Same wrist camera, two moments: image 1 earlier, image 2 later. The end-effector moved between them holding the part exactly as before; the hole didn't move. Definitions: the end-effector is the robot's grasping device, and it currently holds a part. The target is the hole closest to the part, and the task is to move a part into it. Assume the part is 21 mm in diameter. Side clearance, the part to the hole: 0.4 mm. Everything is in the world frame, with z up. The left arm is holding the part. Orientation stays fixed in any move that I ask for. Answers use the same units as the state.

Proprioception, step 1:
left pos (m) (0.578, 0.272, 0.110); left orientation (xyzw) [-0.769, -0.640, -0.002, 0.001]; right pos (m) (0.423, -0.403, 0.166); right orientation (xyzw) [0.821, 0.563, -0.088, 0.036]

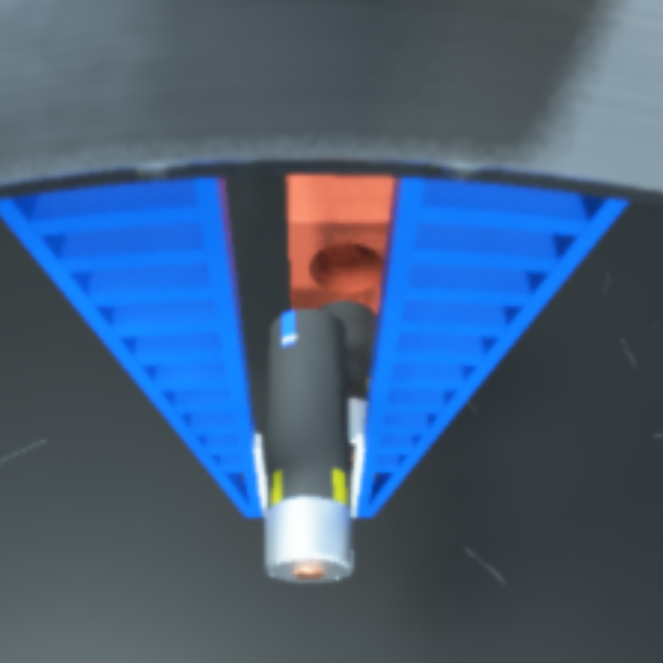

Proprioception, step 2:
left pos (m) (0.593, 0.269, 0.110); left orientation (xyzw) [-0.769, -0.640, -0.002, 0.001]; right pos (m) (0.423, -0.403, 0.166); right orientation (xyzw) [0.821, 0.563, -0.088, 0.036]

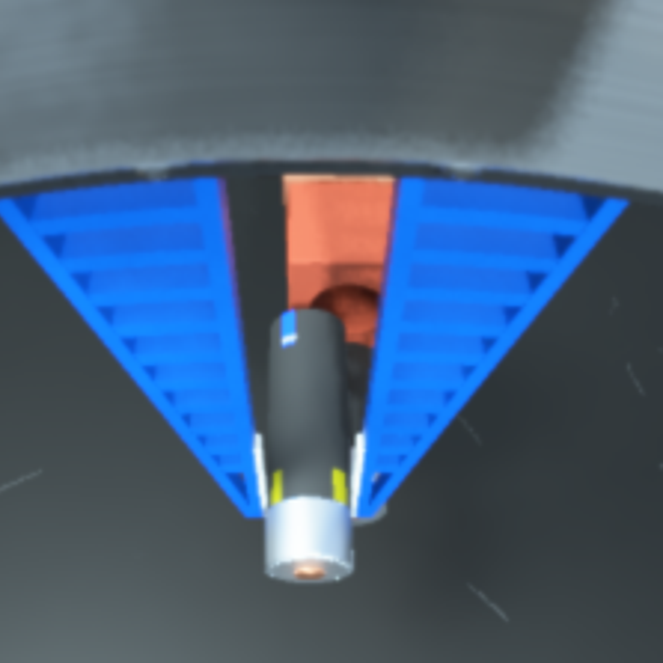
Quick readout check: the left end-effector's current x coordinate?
0.593 m
